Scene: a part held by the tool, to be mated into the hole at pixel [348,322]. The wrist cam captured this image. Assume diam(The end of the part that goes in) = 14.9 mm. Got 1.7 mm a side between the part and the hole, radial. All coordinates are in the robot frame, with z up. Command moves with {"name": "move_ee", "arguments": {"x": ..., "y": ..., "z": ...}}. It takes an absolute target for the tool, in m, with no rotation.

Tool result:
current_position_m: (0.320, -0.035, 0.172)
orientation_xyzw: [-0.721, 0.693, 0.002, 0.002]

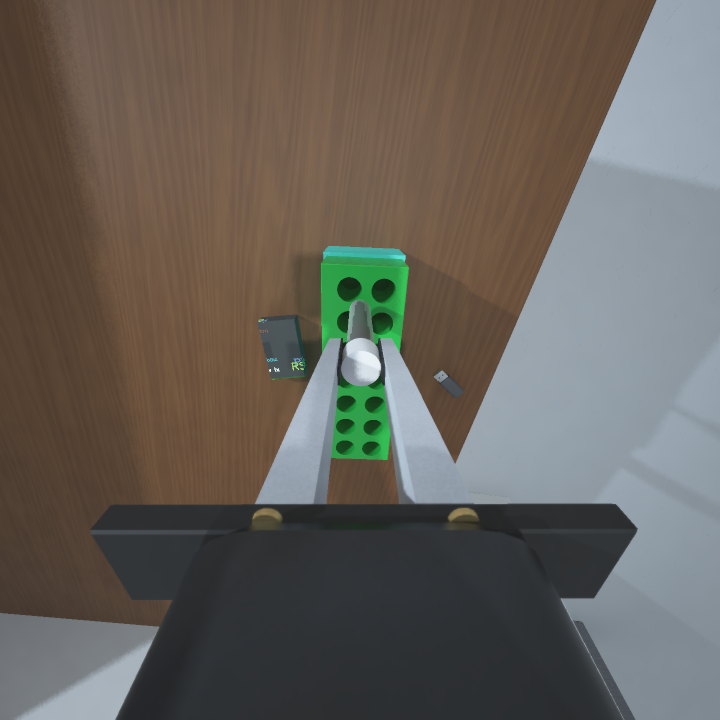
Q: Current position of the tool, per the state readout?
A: (0.320, -0.035, 0.172)

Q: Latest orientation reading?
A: [-0.721, 0.693, 0.002, 0.002]
